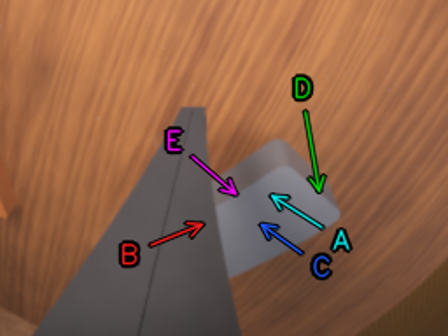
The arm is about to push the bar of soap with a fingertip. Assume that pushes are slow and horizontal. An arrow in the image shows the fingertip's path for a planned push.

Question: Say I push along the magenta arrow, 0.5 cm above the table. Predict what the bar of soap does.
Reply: It slides along with almost no turn.
